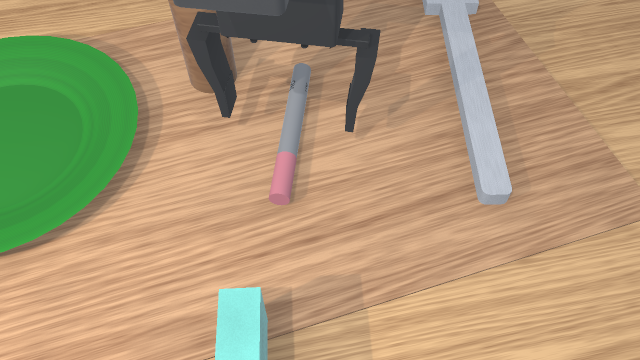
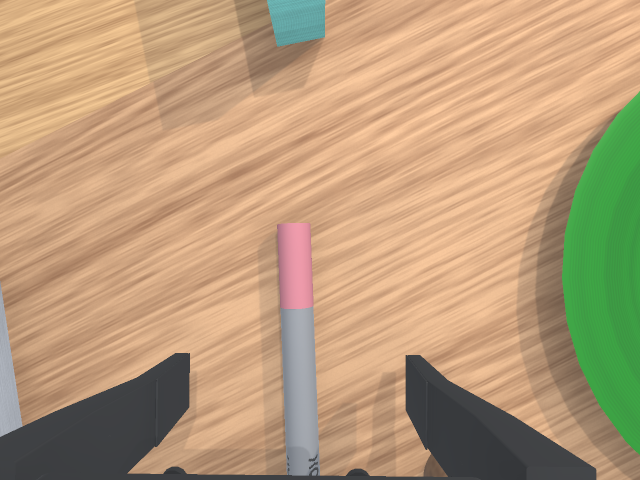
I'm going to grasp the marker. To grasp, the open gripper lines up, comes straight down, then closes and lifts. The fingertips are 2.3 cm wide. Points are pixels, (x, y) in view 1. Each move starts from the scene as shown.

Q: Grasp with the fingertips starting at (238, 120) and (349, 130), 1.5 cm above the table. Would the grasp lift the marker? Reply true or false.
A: false

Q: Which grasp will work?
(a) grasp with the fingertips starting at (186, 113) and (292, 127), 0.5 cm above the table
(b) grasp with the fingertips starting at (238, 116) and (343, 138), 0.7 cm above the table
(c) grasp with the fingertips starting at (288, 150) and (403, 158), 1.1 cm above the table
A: (b)

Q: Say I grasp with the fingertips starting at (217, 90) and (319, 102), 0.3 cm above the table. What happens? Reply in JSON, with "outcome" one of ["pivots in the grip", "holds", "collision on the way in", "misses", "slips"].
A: {"outcome": "collision on the way in"}
